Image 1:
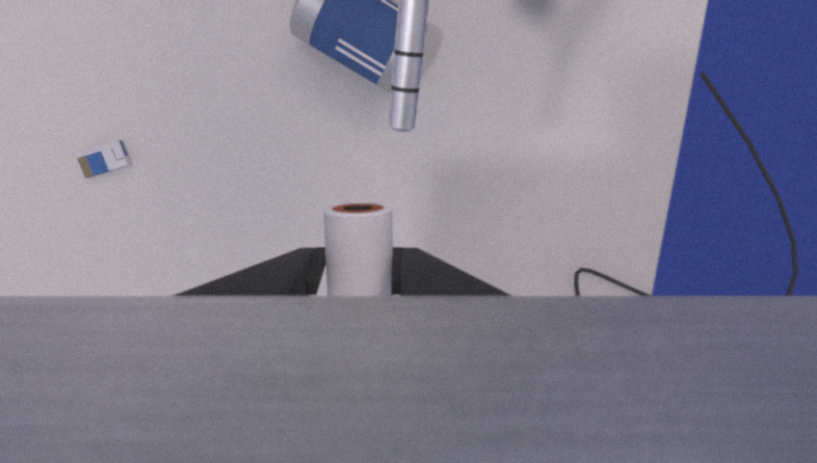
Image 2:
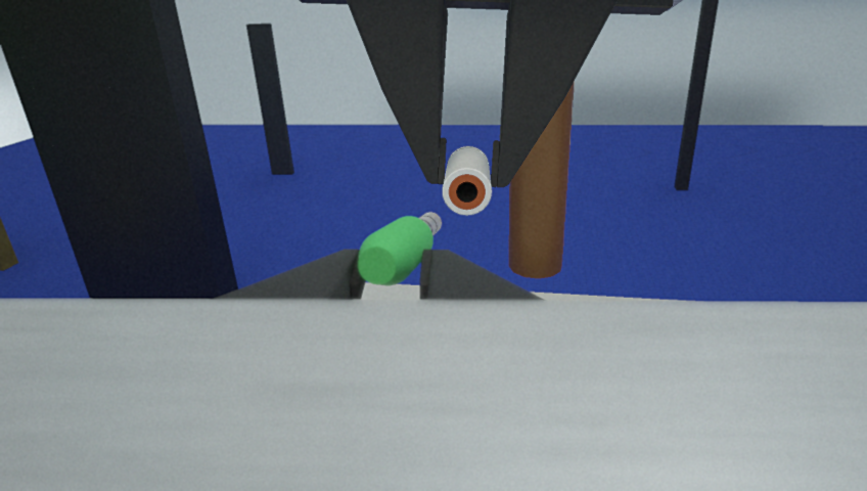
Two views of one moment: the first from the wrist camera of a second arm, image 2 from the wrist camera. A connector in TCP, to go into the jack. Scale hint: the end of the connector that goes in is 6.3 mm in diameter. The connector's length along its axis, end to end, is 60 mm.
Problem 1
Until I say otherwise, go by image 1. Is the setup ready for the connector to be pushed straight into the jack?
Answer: Not yet. Swing the connector's back end 6 degrees left and 11 degrees away from the camera, pivoting on its tip. Move the connector 10 mm left and 4 mm towards the camera. Then guide it straight in.
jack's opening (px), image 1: (358,208)
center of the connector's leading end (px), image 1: (401,129)
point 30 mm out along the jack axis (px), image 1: (353,72)
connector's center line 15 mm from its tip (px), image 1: (407,62)
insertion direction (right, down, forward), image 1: [0.01, 0.97, 0.23]
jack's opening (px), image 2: (466,192)
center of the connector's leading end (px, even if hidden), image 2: (431,222)
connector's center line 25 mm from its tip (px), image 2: (414,236)
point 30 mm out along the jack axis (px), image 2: (465,222)
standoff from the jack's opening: 17 mm
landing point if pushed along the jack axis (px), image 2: (435,204)
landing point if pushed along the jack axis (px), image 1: (401,203)
